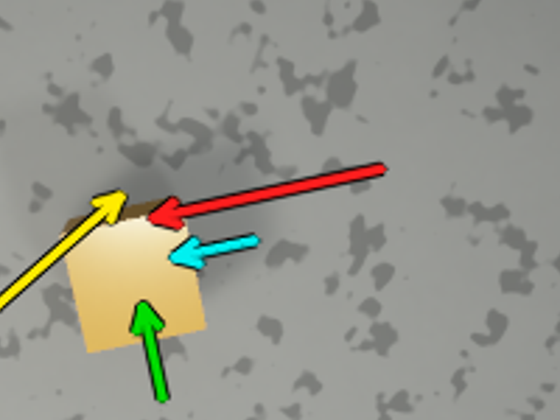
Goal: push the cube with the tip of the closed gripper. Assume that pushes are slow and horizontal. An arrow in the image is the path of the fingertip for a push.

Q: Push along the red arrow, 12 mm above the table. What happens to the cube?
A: It slides, and turns counterclockwise by about 35° (seen from above).
